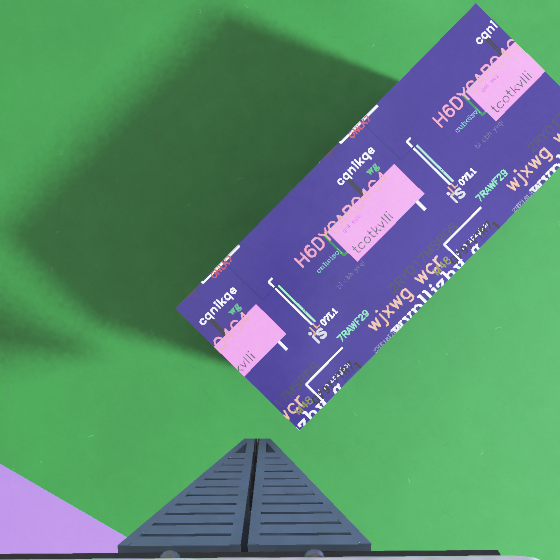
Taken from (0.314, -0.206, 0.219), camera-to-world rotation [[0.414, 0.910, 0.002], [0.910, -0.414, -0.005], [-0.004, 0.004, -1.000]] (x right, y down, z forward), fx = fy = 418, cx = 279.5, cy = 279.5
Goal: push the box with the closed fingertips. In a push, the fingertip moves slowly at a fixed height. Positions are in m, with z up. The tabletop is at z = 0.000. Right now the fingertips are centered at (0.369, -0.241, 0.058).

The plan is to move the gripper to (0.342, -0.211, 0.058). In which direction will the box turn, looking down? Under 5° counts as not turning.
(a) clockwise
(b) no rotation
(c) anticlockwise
b
